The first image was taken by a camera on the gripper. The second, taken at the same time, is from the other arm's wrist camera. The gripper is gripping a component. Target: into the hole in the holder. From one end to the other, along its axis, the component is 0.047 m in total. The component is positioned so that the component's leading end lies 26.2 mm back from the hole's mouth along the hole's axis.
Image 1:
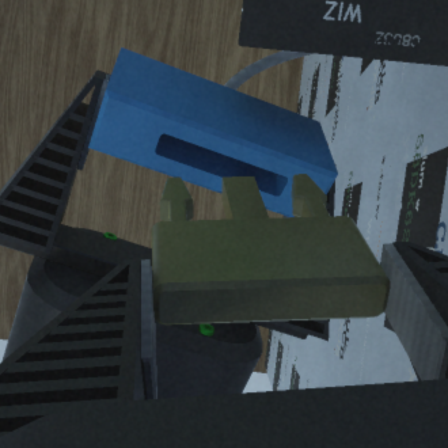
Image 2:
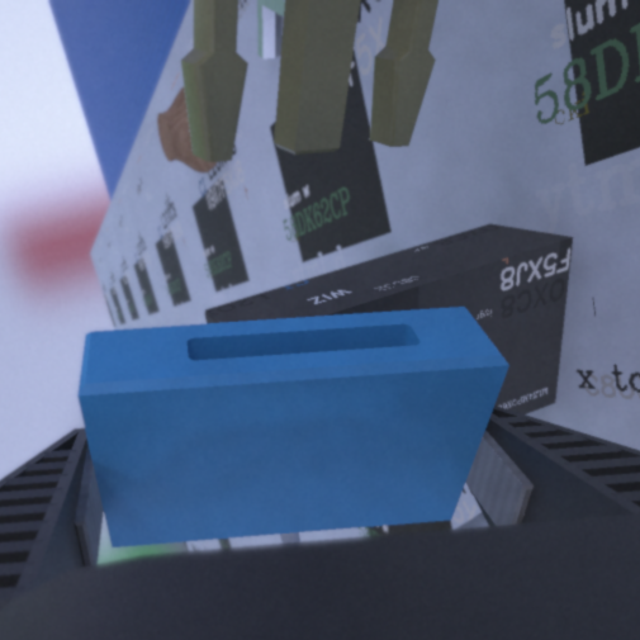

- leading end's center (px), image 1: (237, 187)
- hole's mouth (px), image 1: (222, 165)
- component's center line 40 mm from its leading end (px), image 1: (265, 281)
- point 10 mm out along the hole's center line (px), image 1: (222, 183)
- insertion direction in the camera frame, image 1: [0.04, -0.59, 0.81]
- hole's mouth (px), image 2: (302, 341)
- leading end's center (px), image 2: (305, 149)
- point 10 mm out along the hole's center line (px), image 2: (307, 283)
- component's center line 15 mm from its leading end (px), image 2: (320, 15)
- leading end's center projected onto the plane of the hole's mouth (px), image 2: (293, 316)
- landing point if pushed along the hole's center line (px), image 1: (233, 140)

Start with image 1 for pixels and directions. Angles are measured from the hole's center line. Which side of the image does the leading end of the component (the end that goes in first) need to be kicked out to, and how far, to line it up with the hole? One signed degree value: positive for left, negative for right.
-5.2°

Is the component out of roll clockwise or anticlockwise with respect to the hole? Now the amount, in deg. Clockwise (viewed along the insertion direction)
anticlockwise, 20.4°

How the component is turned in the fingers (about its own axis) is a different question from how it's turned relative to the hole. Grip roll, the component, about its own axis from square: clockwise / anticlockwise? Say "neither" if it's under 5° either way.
neither

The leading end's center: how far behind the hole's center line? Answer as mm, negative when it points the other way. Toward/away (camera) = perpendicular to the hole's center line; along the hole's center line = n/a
-7.1

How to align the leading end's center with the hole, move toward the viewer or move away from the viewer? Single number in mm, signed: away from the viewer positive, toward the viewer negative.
7.1

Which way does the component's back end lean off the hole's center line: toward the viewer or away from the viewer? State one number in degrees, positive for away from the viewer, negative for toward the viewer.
-2.9

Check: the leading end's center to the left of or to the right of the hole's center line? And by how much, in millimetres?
right, 3.4 mm
